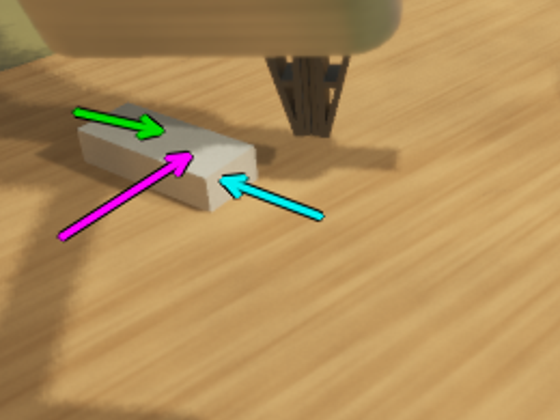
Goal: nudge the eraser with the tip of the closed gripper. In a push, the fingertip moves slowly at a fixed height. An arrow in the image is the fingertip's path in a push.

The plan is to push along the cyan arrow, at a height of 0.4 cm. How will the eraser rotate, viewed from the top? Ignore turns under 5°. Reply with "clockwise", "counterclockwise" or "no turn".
no turn
